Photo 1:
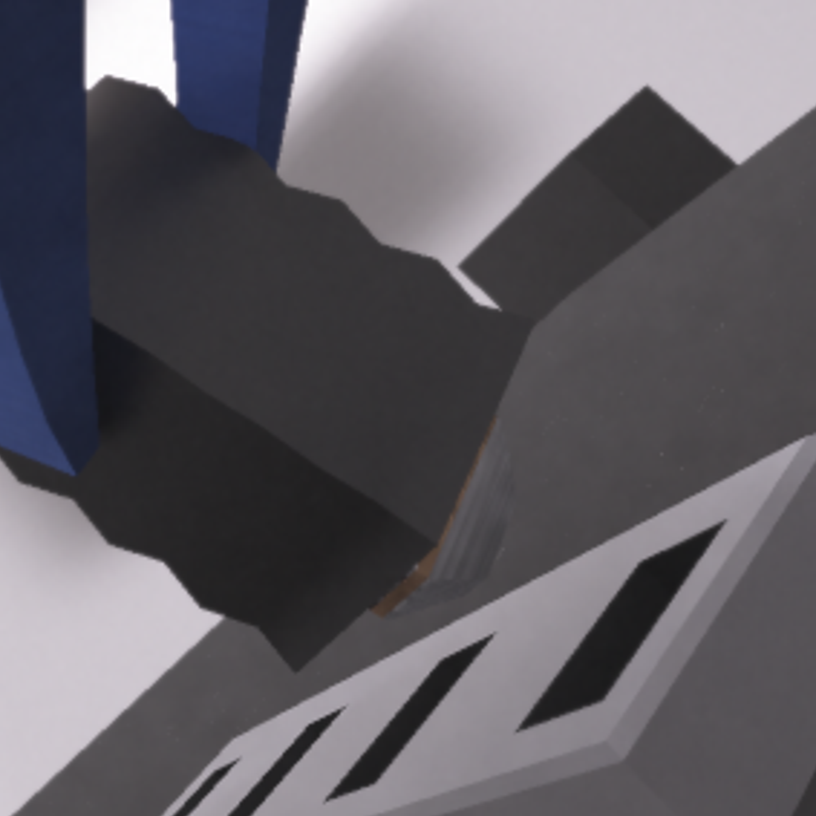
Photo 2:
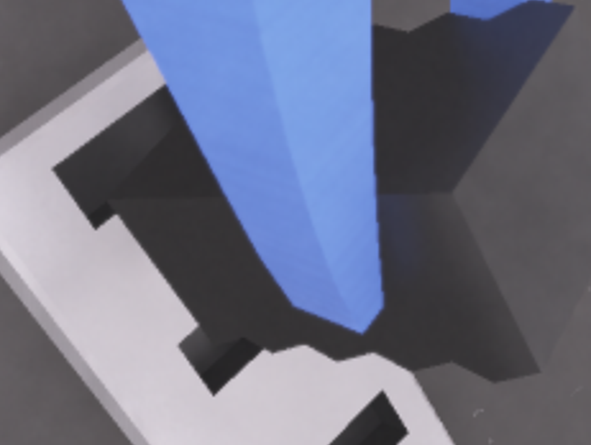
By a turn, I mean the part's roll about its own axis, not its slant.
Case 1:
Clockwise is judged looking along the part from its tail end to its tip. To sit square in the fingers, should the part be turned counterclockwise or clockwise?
Clockwise
